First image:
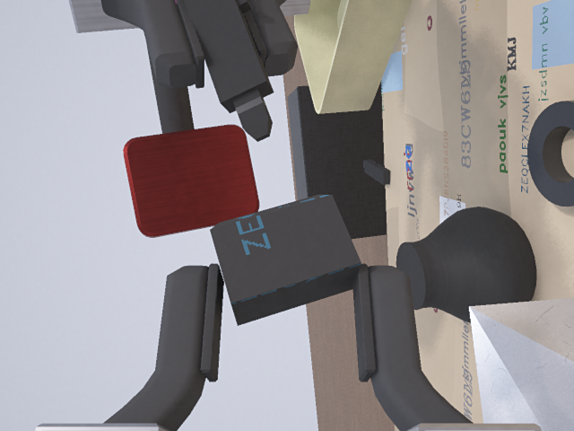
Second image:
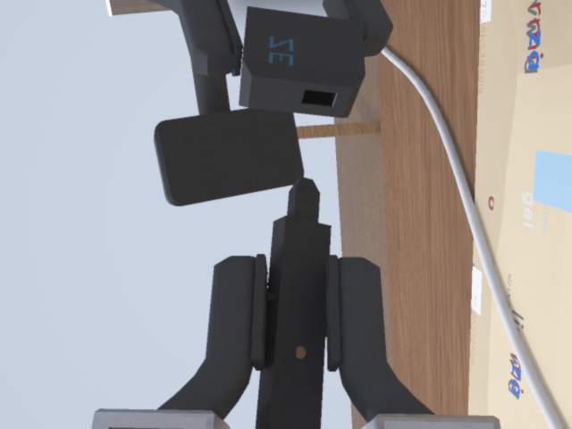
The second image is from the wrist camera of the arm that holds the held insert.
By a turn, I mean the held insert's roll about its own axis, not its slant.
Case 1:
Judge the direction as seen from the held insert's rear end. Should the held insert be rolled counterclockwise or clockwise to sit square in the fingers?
Counterclockwise
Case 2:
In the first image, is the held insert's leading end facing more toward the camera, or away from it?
Toward
